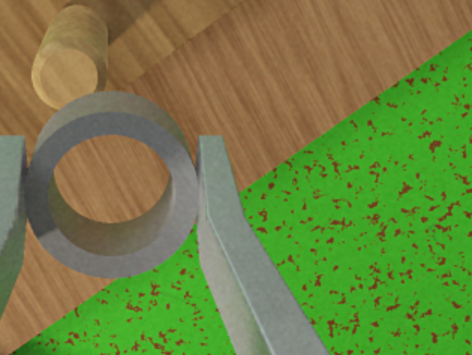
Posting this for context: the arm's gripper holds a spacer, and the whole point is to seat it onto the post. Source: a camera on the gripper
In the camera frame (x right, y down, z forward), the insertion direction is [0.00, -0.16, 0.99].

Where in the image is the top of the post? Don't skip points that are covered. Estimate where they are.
(68, 77)
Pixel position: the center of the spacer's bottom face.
(111, 167)
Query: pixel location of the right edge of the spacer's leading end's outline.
(190, 175)
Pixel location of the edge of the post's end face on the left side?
(40, 74)
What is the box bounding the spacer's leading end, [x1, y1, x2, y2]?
[31, 90, 191, 243]
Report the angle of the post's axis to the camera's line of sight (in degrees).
14
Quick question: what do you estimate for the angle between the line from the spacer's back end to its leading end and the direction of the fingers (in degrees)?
34
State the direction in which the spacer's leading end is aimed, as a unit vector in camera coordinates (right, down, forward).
[0.00, -0.16, 0.99]
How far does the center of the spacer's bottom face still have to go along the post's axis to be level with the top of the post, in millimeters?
Unclear from nearly end-on: about 12 to 31 mm. A side view would settle it.
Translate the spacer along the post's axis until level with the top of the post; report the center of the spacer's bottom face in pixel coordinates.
(111, 122)
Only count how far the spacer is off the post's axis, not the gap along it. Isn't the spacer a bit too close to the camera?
No
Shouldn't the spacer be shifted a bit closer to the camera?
Yes
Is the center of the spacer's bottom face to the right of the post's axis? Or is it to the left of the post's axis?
right
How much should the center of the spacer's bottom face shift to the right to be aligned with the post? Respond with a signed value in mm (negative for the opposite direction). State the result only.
-10
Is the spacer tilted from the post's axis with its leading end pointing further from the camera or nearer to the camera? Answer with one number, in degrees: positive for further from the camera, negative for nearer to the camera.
0
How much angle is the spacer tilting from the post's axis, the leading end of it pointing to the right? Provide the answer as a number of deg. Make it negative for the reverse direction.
0
